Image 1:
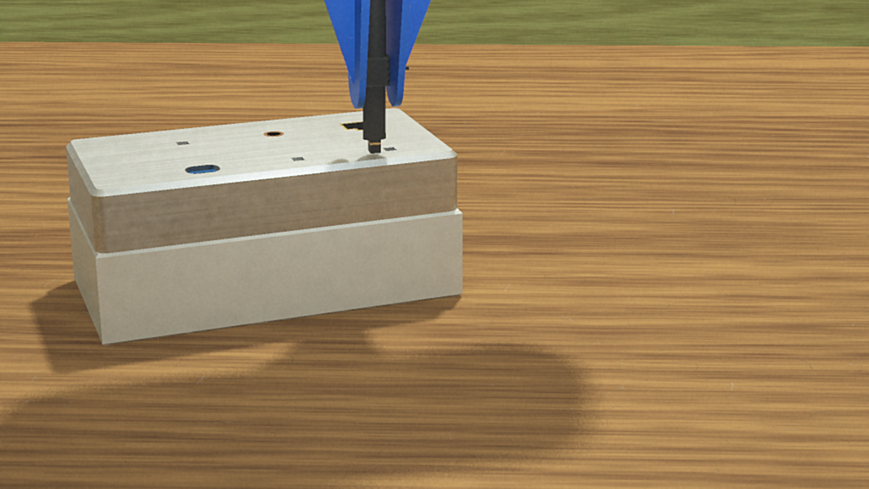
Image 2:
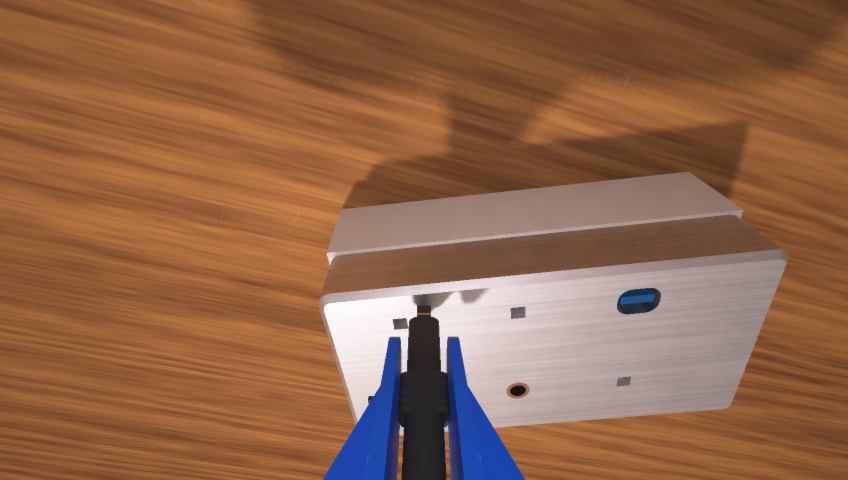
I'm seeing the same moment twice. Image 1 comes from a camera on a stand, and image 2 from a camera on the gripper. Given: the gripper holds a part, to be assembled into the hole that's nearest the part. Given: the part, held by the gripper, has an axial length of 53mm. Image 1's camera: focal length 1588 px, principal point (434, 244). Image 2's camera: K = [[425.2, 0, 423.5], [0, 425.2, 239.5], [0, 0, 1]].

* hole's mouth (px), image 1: (389, 149)
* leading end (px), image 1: (374, 152)
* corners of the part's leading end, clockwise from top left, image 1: (368, 150), (378, 150), (381, 153), (370, 153)
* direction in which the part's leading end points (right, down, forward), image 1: [-0.01, 0.95, 0.33]
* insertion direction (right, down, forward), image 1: [0.00, 0.94, 0.35]
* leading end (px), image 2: (423, 310)
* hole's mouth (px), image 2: (400, 323)
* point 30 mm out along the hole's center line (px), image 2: (395, 425)
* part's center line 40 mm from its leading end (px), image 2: (423, 463)
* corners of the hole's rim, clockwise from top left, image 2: (392, 319), (406, 317), (408, 328), (394, 329)
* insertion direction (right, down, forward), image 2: [-0.01, -0.52, 0.86]
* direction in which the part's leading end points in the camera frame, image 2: [0.00, -0.53, 0.85]
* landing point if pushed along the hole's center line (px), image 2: (423, 307)
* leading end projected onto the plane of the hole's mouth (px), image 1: (374, 155)

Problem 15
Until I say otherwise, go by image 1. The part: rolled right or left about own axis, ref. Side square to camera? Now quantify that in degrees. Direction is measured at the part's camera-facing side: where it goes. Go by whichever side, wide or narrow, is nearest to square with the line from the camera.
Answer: Unclear from this view: somewhere between 1° left and 42° right. A closer look or another angle would help.

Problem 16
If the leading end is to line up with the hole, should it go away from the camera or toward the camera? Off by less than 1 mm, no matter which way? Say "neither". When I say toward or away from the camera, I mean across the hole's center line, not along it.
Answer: away

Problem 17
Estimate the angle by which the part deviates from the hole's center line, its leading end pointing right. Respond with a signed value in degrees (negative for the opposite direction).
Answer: 0

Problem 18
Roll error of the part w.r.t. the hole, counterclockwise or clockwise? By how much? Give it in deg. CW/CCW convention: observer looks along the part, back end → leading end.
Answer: clockwise, 6°

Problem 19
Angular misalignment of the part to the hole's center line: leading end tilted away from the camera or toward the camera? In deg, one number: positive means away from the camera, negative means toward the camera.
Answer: -1

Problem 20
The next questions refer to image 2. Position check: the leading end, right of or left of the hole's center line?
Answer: right

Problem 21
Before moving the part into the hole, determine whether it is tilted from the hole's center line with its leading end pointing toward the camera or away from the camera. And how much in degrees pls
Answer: toward, 1°

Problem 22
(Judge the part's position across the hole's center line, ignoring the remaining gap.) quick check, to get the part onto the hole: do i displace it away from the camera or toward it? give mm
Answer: away from the camera, 6 mm
